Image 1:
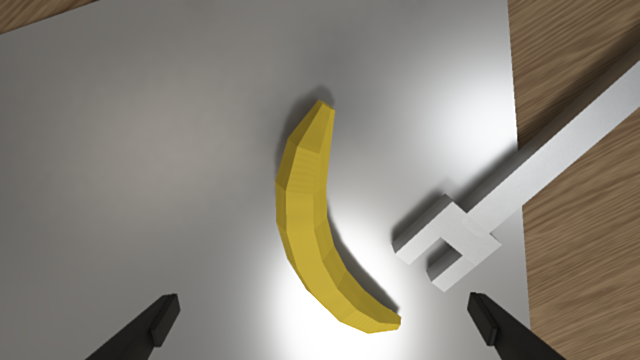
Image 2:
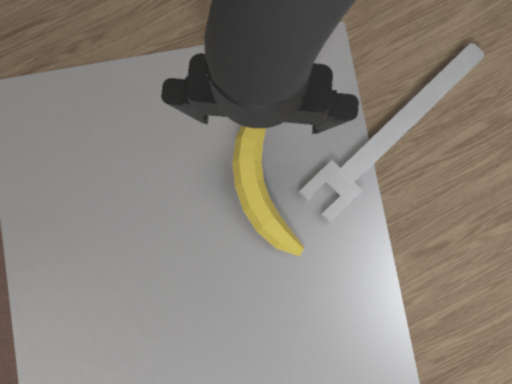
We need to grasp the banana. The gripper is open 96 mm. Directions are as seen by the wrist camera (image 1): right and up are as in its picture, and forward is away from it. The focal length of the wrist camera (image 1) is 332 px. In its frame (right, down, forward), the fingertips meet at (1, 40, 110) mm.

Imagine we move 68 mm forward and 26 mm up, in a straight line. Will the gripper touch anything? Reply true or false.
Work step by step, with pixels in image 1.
Path of the gripper's tip: (323, 300) to (322, 205)
Height above the table: 102 mm to 30 mm
Nothing is in the way.
Answer: false
